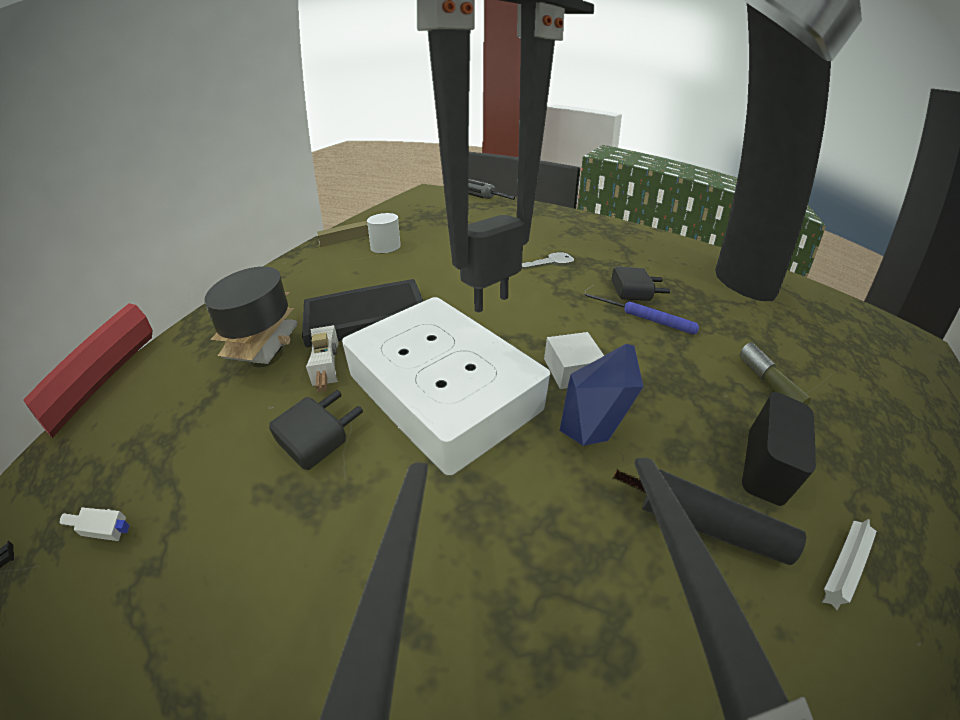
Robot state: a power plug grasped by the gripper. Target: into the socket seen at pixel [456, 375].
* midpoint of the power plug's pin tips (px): (491, 304)
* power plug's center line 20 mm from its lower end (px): (491, 269)
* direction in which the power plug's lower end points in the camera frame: [0.01, 0.80, 0.59]
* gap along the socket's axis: 24 mm
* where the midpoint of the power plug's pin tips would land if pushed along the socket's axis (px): (490, 341)
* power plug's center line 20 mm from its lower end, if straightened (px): (492, 270)
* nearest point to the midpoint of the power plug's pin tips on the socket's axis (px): (454, 336)

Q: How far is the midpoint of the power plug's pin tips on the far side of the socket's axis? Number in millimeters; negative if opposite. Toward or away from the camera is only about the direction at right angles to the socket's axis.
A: 28

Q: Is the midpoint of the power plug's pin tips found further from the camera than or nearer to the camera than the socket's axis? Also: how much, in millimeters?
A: 28 mm further

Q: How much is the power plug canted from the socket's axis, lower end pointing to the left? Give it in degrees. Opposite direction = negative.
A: -1

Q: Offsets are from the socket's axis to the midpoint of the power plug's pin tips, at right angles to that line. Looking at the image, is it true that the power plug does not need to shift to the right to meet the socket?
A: Yes

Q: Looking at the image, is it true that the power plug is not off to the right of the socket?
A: No

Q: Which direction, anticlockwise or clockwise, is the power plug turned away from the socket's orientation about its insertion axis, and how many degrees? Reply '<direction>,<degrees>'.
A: anticlockwise,3

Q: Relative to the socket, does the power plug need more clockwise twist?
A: Yes.

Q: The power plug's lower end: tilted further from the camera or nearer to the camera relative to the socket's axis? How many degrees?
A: 4° nearer

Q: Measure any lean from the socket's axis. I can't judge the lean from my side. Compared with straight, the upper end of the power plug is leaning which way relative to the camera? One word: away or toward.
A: away

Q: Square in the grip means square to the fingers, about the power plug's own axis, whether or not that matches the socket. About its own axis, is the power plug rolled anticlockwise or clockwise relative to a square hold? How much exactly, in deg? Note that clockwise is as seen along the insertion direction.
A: 3° anticlockwise
